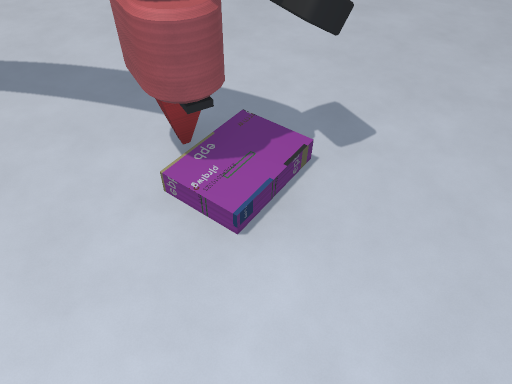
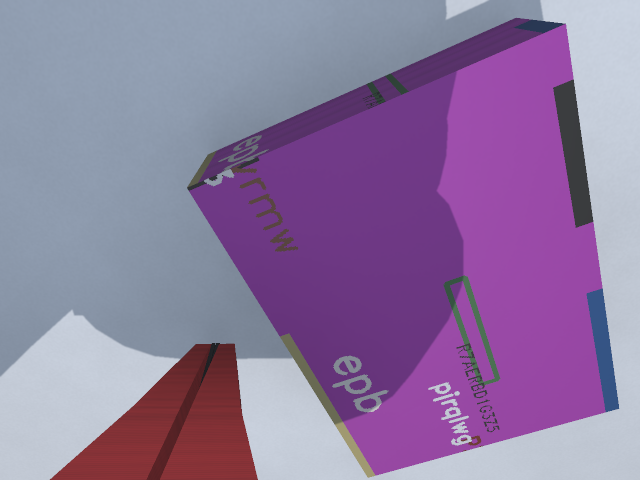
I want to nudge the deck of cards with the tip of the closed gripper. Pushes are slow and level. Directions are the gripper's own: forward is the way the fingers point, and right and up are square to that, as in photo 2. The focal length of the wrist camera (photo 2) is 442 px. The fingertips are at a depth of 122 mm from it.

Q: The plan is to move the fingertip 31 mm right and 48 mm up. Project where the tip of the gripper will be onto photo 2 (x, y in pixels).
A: (334, 188)

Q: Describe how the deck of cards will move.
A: It slides, and turns clockwise by about 30° (seen from above).
